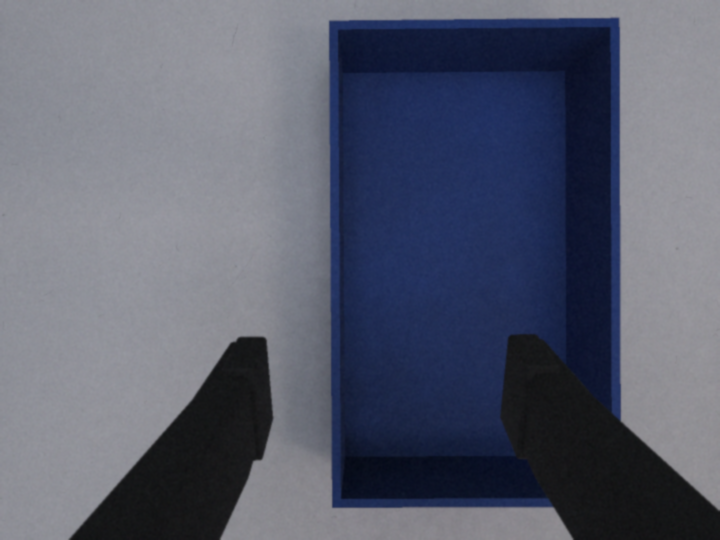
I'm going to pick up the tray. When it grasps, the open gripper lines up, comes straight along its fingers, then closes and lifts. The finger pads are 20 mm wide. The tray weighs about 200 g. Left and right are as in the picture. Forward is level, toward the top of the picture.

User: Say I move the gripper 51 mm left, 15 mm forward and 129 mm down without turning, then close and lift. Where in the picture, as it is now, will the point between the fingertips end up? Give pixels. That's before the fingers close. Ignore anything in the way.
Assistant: [271, 290]

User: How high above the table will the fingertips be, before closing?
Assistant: 32 mm

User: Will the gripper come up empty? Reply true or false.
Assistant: true

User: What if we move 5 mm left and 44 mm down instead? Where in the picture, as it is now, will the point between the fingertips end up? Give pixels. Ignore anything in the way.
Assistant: [365, 348]

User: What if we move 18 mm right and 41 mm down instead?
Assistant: [439, 350]
